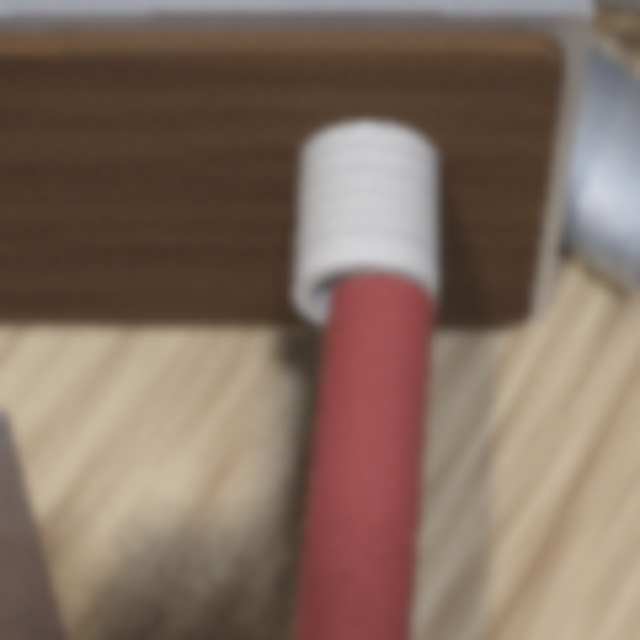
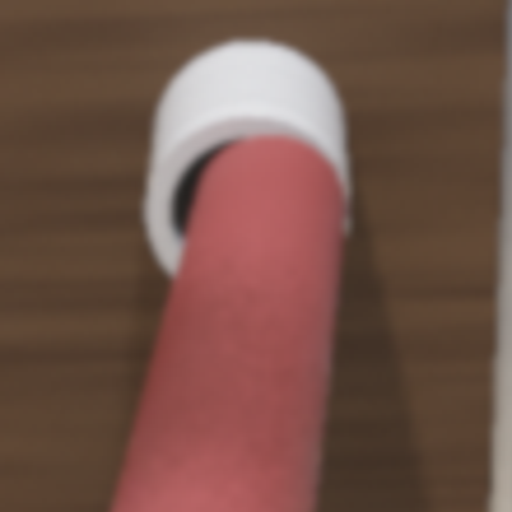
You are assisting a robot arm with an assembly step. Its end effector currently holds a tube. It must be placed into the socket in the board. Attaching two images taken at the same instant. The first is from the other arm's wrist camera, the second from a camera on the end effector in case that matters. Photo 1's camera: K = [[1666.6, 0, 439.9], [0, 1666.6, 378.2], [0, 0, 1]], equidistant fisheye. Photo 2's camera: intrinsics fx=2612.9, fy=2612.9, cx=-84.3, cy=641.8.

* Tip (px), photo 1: (382, 303)
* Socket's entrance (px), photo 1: (366, 298)
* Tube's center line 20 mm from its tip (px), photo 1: (366, 477)
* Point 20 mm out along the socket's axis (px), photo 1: (361, 475)
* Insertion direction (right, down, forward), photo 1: [0.00, -0.89, 0.45]
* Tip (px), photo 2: (270, 207)
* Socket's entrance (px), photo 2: (247, 212)
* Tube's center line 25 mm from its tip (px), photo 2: (248, 326)
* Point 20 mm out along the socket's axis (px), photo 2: (245, 319)
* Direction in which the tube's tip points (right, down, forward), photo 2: [0.18, -0.46, 0.87]
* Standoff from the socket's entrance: 0.0010 m
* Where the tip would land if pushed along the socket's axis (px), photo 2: (270, 202)
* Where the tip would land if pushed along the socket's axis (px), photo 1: (382, 295)

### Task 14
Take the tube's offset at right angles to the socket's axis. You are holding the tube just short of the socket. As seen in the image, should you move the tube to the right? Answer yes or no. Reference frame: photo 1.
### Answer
No

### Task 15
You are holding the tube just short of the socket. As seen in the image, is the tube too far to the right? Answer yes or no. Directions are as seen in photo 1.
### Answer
Yes

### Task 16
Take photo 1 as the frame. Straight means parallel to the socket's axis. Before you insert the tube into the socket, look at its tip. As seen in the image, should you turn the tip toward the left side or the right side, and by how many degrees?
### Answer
The left side, 3 degrees

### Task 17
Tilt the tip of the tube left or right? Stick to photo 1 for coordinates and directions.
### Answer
Left

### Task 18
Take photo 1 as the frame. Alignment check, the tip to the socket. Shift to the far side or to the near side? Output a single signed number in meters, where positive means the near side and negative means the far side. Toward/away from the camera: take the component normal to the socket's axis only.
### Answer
-0.0007

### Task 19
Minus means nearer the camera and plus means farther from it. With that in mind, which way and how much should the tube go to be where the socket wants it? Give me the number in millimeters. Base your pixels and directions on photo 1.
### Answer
+0.7 mm

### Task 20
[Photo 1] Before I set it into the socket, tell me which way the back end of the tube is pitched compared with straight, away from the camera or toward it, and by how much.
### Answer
Toward the camera by 3°

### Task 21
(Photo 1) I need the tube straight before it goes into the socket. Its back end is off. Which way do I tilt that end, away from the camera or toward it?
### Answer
Away from the camera.

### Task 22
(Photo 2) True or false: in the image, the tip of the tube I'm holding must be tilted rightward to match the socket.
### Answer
False

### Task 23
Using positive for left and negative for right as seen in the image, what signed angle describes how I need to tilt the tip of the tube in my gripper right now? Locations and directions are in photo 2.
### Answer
3°

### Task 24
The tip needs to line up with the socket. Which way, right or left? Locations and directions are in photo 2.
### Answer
Left
